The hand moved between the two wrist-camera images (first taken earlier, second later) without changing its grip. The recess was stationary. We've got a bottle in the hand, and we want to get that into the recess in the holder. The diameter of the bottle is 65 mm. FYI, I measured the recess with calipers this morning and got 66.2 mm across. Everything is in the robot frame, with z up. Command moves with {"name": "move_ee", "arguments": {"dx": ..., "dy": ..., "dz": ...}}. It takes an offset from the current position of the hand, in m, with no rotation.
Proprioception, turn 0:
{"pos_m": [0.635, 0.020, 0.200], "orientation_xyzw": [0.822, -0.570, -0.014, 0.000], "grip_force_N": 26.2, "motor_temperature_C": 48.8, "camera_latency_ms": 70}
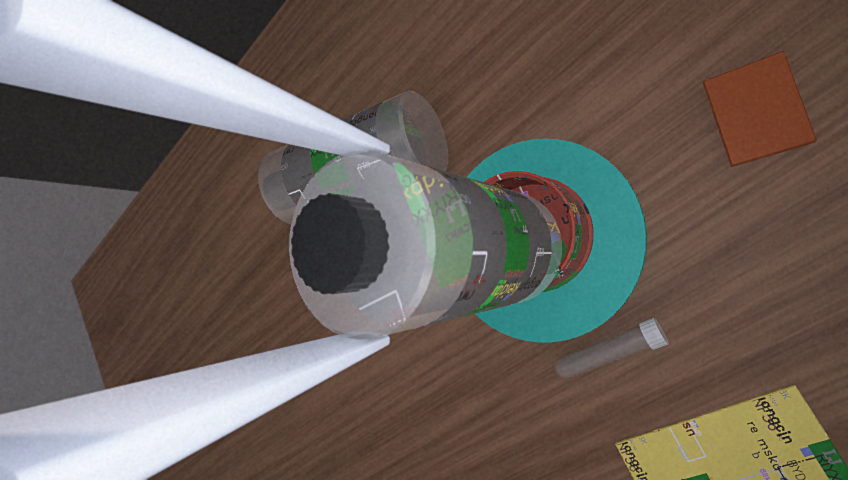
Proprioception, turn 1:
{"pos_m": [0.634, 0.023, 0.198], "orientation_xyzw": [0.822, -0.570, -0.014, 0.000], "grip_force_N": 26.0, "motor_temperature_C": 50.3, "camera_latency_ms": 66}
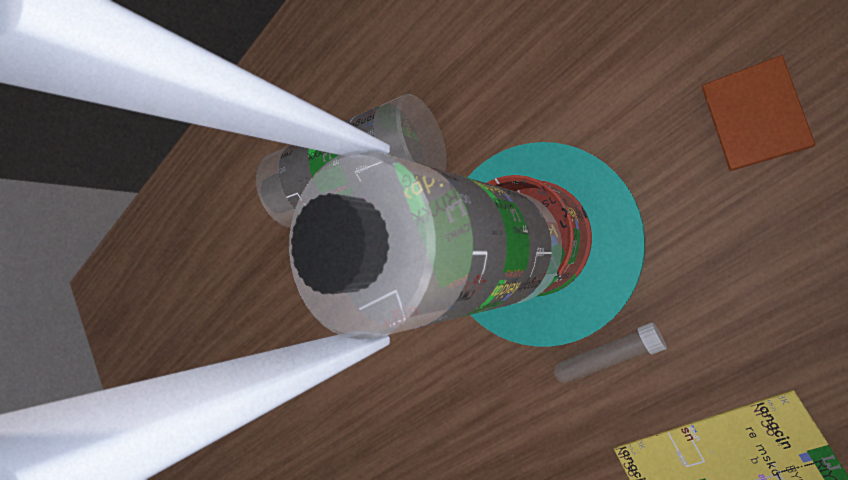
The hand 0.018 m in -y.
{"name": "move_ee", "arguments": {"dx": 0.000, "dy": -0.018, "dz": 0.000}}

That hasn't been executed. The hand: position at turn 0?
[0.635, 0.020, 0.200]
